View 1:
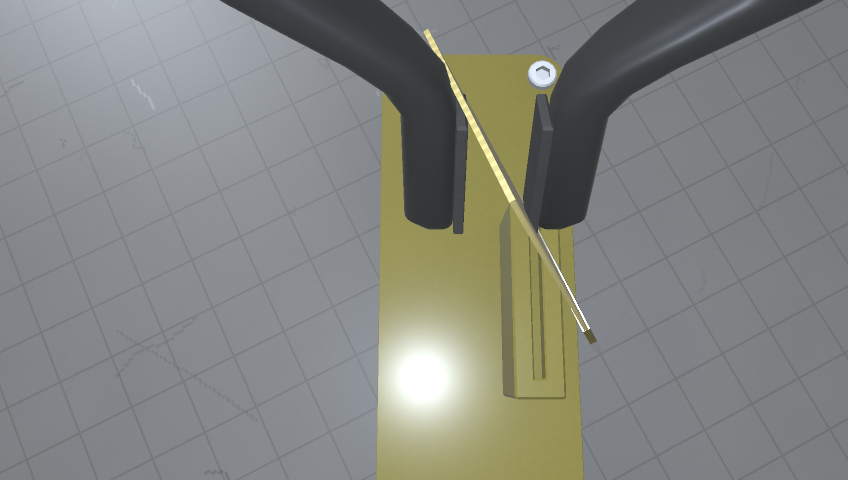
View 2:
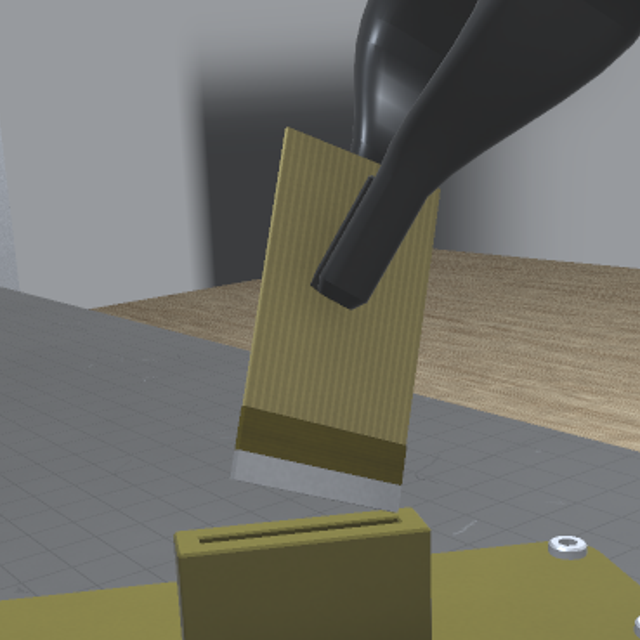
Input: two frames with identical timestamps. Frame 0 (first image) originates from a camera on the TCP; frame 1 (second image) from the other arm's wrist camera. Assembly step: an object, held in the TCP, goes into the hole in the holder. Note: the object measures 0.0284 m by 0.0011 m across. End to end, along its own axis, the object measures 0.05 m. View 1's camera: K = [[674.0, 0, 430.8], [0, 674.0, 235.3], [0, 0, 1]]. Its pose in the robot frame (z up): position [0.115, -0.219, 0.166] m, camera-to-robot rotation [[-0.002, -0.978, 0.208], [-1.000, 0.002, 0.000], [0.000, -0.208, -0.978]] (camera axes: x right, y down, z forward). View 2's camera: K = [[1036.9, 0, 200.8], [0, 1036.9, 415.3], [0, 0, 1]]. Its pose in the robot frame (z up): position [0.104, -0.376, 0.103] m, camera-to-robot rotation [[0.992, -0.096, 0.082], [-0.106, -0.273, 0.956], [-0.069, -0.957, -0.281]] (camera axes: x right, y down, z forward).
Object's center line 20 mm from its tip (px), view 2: (337, 357)
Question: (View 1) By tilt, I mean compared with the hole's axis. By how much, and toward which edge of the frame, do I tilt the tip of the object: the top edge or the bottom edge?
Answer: 15.1° toward the top edge
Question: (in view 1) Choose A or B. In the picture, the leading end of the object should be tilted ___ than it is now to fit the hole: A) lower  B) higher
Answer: B
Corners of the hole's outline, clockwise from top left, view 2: (198, 537), (396, 516), (400, 521), (200, 542)
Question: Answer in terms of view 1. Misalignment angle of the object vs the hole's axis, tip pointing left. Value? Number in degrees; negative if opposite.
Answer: -22.0
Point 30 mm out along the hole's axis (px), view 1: (571, 269)
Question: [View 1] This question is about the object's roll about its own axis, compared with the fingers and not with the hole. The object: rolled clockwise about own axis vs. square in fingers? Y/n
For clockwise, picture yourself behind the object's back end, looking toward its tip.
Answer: No
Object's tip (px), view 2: (317, 496)
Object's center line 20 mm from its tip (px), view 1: (531, 226)
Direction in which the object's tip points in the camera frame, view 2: [-0.16, 0.98, -0.13]
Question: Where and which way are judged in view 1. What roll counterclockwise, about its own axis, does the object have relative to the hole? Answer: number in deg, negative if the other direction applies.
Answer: 22.7
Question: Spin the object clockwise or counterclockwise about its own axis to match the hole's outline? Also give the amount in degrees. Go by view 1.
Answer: 22.7° clockwise
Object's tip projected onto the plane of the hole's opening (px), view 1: (555, 284)
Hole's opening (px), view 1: (537, 295)
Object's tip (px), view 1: (561, 279)
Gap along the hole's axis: 6.0 mm
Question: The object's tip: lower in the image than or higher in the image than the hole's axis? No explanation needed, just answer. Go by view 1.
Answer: Higher
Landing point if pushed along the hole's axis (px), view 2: (319, 536)
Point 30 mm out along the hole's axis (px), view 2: (290, 325)
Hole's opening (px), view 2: (299, 529)
